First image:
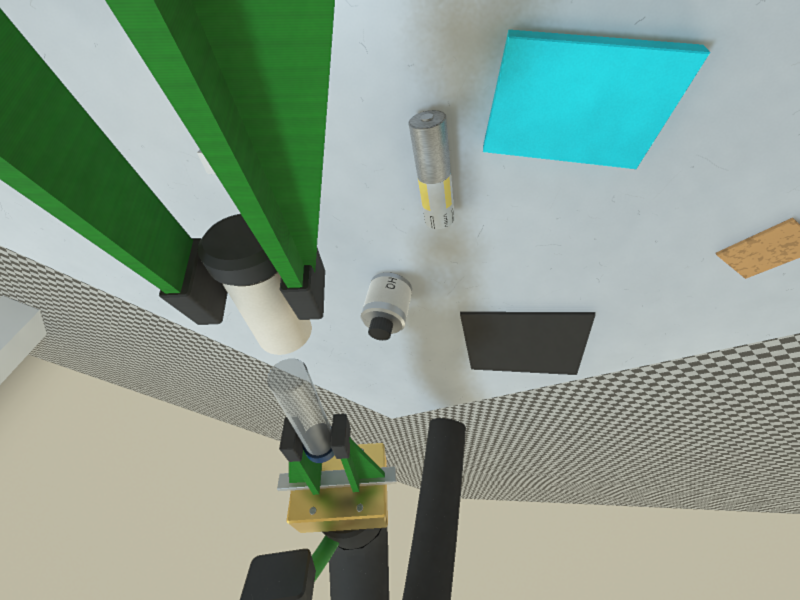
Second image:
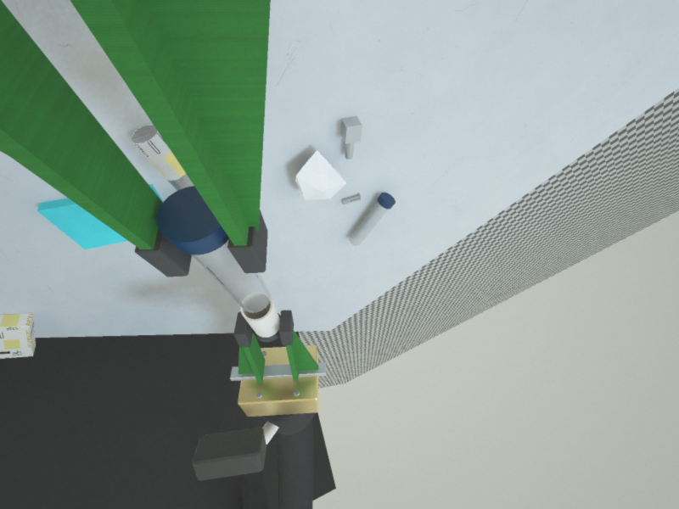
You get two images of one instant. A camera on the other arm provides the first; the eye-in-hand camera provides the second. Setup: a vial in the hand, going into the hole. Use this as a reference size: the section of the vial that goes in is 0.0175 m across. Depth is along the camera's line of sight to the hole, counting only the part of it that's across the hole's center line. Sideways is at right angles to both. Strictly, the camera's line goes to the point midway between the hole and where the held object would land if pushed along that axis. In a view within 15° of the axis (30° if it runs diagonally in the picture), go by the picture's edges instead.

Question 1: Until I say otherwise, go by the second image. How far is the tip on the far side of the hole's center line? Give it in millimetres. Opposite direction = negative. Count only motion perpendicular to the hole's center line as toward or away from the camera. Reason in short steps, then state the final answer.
The second image: tip at [255, 298], hole at [256, 305]
The first image: tip at [286, 374], hole at [285, 331]
Let g be the gap along the axis, d the offset away from the second image's camera, and s the offset to the right in the second image
s ≈ 1.6 mm
In the second image it looks 4.1 mm out along the axis: 0.41 g + 0.91 d - 0.01 s = 4.1
In the first image it looks 17.3 mm out along the axis: 0.61 g - 0.42 d - 0.68 s = 17.3
Solving: g = 25.4 mm, d = -6.9 mm
=> -6.9
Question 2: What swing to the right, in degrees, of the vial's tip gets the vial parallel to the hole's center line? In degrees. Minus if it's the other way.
-3
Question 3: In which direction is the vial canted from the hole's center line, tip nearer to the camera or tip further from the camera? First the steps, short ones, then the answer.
Tip at [255, 298]
50 mm back along its center line: [227, 260]
If it were straight, that would be at [230, 253]
The difference has a component of 5.6 px nearer to the camera
At about 1.99 px/mm, that's 5.6 / 1.99 = 2.8 mm
Its back end leans asin(2.8 / 50) = 3° that way, so its tip points further from the camera
=> further
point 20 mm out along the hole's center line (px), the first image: [296, 356]
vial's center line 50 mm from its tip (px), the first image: [310, 421]
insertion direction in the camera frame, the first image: [0.00, -0.62, -0.78]
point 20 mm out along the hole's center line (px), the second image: [249, 293]
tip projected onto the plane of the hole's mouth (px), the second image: [263, 313]
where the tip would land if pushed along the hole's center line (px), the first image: [269, 343]
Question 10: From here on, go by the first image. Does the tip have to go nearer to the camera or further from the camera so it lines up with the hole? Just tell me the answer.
further
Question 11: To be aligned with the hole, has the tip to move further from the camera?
yes
